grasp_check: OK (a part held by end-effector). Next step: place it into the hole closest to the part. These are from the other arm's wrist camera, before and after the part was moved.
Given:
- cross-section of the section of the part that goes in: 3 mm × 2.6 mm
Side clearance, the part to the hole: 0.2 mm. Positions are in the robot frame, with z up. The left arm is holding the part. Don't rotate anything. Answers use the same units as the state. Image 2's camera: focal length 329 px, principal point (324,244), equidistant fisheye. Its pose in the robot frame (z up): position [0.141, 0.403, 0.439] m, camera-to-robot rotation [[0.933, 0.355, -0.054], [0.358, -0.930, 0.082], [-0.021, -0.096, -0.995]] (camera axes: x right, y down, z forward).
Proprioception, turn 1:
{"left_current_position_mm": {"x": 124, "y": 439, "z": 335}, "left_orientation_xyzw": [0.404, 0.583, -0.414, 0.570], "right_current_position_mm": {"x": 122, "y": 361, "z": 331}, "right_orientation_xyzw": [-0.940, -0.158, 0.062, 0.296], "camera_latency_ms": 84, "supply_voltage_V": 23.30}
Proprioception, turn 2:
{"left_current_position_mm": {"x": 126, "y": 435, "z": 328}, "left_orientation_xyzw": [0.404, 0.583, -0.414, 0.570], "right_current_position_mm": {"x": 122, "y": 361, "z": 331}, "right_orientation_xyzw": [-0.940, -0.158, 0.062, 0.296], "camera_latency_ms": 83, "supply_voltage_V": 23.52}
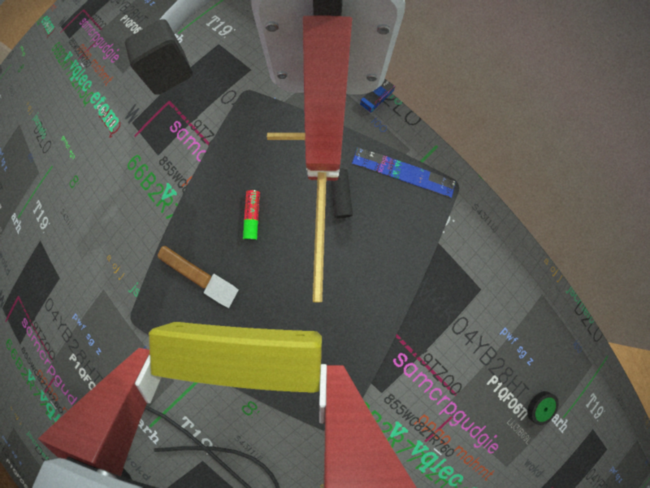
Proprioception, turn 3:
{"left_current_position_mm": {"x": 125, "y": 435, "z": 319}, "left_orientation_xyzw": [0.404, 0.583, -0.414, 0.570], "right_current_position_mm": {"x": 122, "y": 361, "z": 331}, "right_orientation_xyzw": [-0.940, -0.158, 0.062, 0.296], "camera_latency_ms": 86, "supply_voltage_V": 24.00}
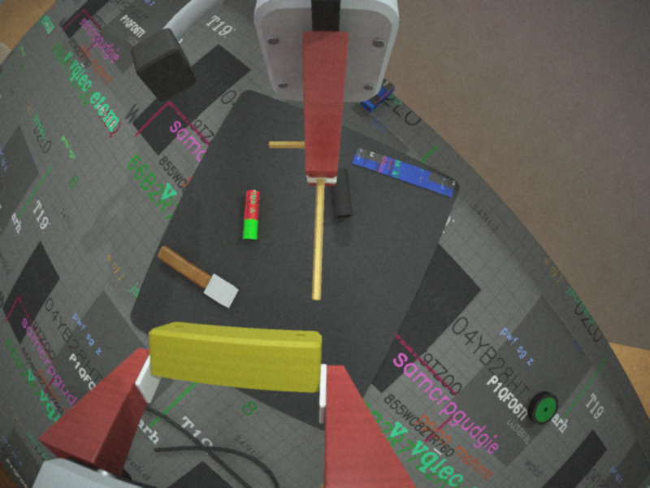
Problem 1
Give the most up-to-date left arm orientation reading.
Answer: [0.404, 0.583, -0.414, 0.570]
